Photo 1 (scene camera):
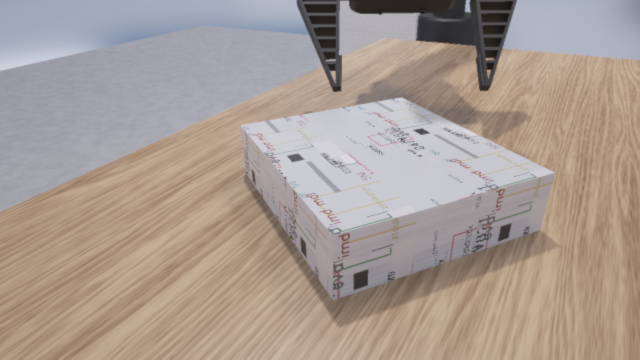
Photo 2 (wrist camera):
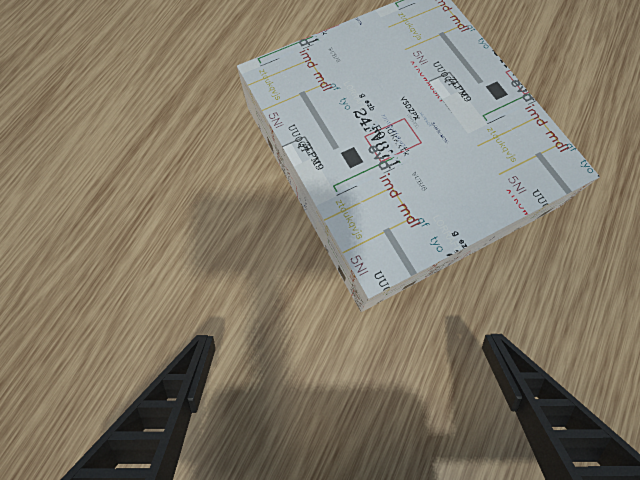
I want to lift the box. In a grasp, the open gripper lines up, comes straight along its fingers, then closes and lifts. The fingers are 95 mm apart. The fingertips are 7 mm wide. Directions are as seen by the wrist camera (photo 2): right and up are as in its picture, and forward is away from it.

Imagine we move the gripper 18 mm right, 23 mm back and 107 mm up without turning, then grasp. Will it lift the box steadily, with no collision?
No

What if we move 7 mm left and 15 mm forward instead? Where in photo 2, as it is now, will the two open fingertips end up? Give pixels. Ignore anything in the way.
(206, 332) and (449, 331)

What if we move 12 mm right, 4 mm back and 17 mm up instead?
(247, 294) and (523, 293)

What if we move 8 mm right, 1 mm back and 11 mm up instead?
(235, 312) and (506, 311)

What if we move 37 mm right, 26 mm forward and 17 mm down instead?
(320, 366) and (547, 365)

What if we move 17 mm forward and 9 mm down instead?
(225, 354) and (466, 353)
